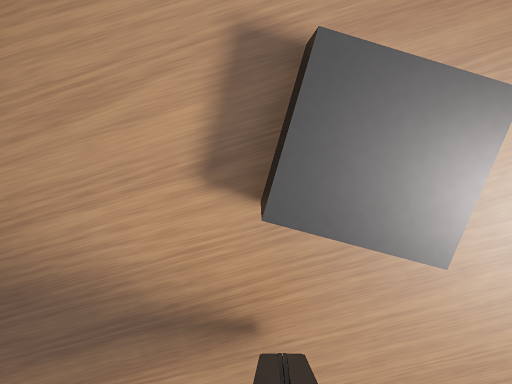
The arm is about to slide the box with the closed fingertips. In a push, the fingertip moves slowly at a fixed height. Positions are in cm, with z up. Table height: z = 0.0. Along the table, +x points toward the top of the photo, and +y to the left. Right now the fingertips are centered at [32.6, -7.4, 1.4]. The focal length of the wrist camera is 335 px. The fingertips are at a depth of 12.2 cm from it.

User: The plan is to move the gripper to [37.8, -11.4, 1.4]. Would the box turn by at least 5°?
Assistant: Yes.

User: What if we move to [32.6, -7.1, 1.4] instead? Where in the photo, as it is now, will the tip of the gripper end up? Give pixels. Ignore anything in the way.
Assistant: [272, 357]
